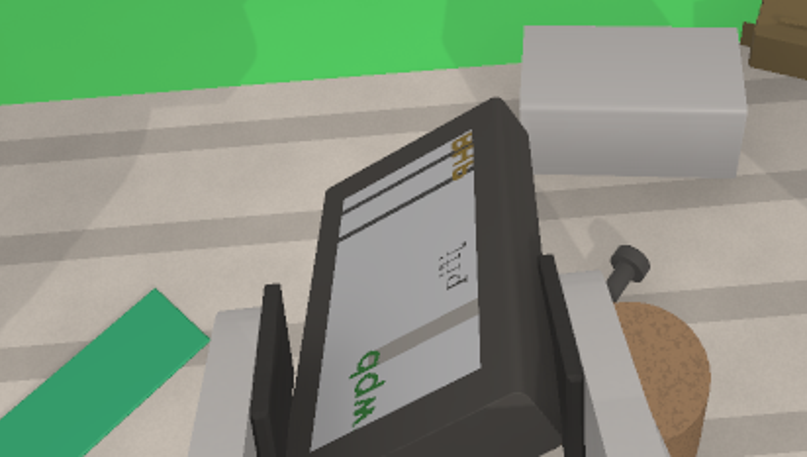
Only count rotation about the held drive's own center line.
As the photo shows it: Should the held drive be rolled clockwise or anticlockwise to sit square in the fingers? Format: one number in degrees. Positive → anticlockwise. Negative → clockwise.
-30
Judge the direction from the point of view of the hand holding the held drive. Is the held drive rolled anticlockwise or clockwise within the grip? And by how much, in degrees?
Anticlockwise, 30°
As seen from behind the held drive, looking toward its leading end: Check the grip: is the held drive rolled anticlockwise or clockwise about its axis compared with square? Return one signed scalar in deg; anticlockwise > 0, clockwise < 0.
30
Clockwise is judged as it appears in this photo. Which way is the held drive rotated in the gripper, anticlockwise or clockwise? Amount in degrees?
Anticlockwise, 30°
